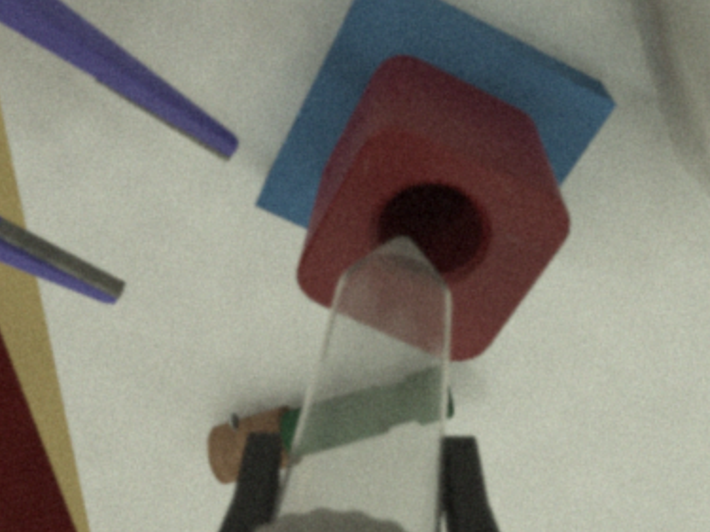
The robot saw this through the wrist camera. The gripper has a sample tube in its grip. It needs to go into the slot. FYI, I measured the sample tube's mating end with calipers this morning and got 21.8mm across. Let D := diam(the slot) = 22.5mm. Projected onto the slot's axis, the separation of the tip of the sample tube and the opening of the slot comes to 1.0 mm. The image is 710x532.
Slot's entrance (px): x=430, y=234
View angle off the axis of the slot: 31°
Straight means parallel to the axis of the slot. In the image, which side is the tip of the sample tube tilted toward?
Right
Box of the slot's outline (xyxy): [376, 187, 483, 279]
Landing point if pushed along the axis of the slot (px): x=401, y=245
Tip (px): x=401, y=248
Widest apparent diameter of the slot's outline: 107 px
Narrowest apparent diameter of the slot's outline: 92 px
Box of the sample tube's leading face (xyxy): [389, 236, 414, 258]
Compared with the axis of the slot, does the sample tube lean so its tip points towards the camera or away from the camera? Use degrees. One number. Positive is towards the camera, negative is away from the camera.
0
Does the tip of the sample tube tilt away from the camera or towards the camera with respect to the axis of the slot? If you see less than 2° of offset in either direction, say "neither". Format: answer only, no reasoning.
neither
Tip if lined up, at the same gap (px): x=430, y=237
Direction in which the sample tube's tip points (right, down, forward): [0.12, -0.41, 0.90]
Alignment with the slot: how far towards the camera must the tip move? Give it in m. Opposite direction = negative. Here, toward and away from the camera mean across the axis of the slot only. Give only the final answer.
0.0027
